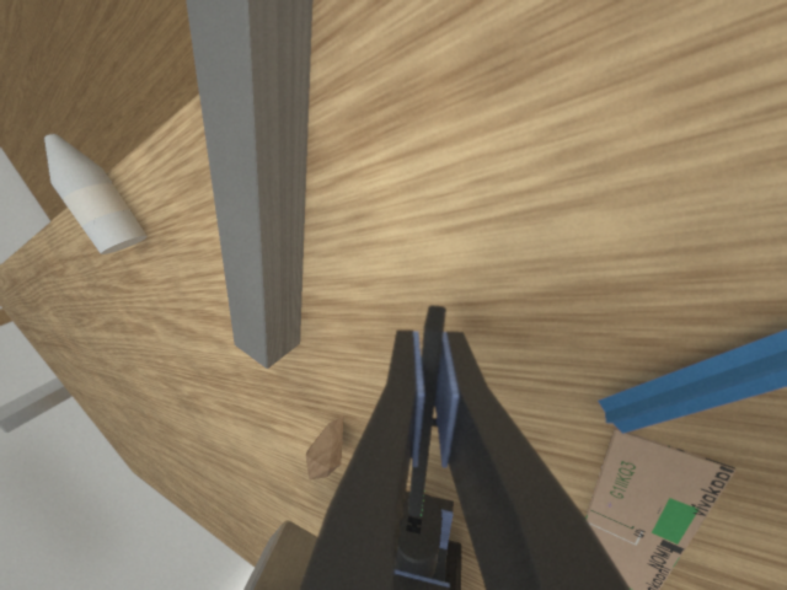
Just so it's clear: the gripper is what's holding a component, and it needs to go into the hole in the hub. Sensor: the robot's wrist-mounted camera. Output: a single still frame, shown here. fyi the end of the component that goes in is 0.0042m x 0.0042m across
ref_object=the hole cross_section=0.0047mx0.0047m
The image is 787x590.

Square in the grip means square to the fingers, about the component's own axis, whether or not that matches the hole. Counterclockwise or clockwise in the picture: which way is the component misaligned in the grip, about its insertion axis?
clockwise
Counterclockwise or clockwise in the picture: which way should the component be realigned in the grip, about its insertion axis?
counterclockwise
